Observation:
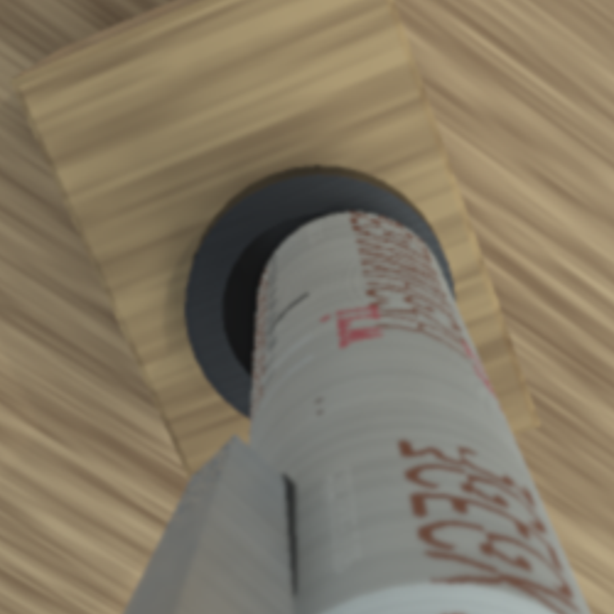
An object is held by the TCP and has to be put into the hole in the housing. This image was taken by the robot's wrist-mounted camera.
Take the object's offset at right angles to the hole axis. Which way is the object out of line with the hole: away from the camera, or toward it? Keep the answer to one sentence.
It is out of line toward the camera.
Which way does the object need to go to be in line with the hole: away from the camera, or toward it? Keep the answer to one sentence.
It needs to go away from the camera.
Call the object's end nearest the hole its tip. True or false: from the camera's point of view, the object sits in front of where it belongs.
True
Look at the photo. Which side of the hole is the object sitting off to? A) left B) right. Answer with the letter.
B
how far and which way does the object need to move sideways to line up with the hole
5.3 mm left
